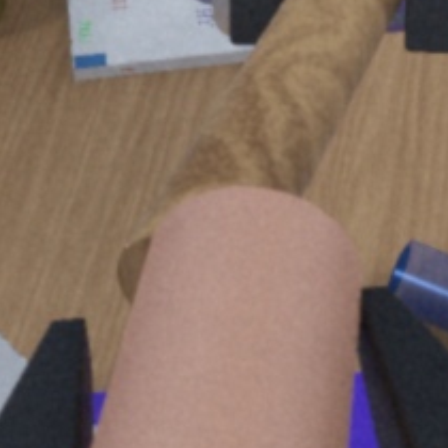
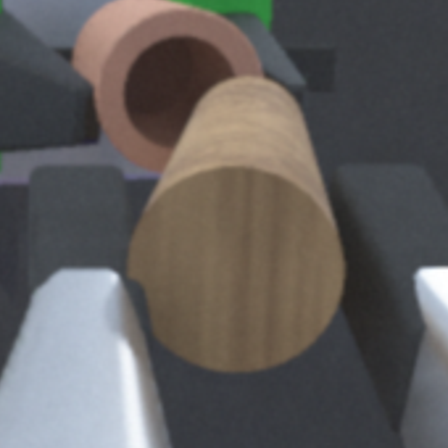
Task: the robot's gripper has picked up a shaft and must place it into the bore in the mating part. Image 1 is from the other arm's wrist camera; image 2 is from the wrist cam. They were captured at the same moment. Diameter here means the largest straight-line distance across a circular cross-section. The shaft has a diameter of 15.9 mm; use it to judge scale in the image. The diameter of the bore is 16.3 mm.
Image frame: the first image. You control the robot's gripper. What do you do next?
Tilt the shaft's rear end 12° to the left and 4° further from the camera, pivoting on its leading end. Move the shaft 8 mm to the right and 7 mm nearer to the camera. Then slide it straight in.
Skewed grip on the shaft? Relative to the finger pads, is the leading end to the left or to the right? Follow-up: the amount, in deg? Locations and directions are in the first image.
12° left
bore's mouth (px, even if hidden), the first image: (254, 269)
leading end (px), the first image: (179, 289)
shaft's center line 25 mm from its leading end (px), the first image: (251, 163)
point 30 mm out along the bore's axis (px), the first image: (283, 117)
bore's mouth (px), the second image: (180, 93)
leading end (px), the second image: (246, 132)
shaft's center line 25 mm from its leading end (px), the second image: (244, 158)
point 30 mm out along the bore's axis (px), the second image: (219, 122)
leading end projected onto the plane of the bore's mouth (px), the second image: (243, 131)
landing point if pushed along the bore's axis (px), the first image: (176, 301)
